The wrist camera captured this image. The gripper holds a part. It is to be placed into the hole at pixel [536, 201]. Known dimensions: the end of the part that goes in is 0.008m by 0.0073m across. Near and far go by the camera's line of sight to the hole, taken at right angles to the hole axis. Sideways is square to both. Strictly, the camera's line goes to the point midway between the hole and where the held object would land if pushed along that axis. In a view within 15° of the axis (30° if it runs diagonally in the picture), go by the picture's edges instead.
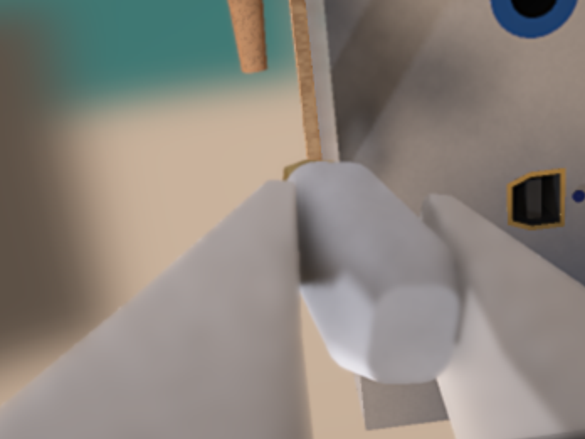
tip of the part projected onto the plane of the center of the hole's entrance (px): (305, 180)
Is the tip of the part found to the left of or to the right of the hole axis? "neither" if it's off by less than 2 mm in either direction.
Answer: left
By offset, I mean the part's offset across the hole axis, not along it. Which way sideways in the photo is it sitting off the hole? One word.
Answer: left
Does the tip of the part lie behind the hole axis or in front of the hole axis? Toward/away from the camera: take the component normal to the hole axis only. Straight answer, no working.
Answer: in front
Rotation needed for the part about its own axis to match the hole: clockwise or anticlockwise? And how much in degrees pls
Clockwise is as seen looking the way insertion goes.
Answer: anticlockwise, 12°
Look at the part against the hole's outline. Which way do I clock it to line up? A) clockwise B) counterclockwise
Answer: B
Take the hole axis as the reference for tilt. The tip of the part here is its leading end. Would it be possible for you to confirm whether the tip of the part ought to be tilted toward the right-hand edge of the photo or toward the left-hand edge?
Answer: It ought to be tilted toward the right-hand edge.
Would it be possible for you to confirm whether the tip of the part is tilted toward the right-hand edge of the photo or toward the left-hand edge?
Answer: It is tilted toward the left-hand edge.
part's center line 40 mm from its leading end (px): (402, 319)
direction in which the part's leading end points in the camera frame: [-0.22, -0.29, 0.93]
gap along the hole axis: 2 mm
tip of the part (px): (306, 185)
